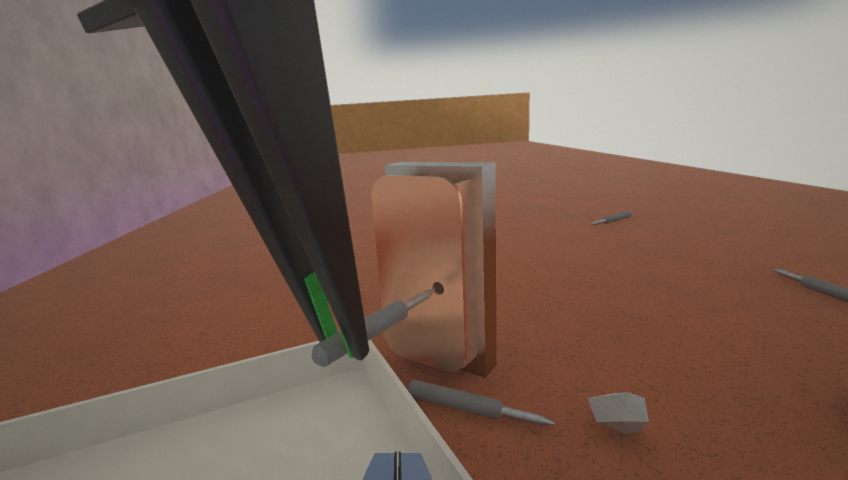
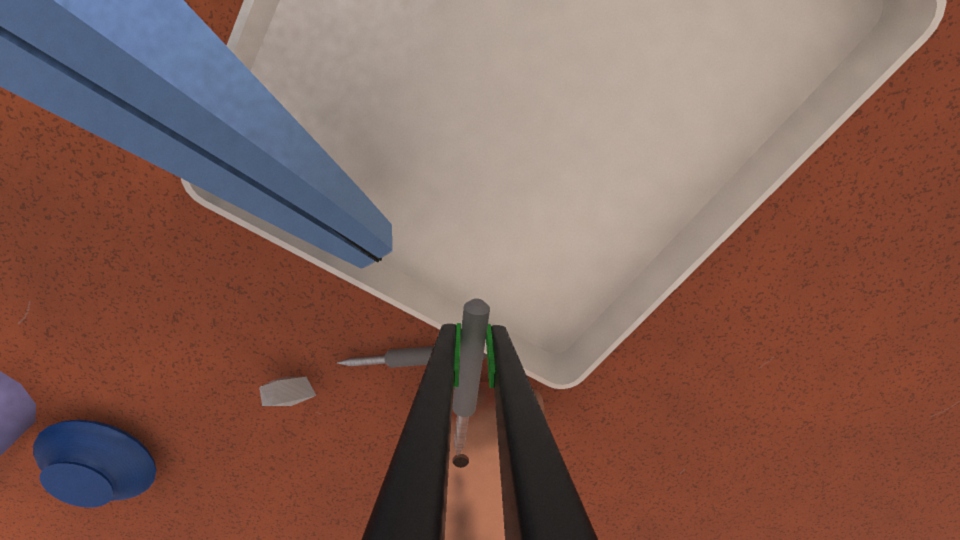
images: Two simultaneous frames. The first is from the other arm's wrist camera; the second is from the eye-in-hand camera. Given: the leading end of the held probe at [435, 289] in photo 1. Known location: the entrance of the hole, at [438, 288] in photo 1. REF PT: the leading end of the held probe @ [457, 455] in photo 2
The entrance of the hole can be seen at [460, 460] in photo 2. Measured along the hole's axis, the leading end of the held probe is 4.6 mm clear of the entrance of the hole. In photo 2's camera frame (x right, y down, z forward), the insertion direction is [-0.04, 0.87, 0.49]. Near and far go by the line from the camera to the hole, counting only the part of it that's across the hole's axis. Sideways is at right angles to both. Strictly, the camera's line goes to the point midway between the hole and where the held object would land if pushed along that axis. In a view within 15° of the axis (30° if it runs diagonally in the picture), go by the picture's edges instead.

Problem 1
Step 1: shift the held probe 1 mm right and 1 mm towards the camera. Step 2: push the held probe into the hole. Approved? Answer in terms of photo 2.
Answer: No. That move goes the wrong way. Tilt the held probe's back end 4.0° left, pivoting on its leading end. Move the held probe 1 mm right and 1 mm away from the camera. Then push it straight in.
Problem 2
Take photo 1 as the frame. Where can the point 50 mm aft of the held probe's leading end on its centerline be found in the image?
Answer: [360, 332]
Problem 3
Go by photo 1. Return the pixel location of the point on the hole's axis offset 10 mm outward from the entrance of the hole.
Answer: [427, 295]
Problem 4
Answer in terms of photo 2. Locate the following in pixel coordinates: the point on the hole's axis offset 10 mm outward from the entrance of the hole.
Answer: [461, 443]
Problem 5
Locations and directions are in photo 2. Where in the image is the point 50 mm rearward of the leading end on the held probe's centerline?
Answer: [470, 356]
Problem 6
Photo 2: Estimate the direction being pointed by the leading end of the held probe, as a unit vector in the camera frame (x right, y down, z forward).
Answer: [-0.11, 0.87, 0.49]
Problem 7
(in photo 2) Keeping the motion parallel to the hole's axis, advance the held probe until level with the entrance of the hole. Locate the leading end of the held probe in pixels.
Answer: [457, 463]
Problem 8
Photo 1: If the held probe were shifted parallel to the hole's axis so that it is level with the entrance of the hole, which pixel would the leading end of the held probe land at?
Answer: [440, 286]
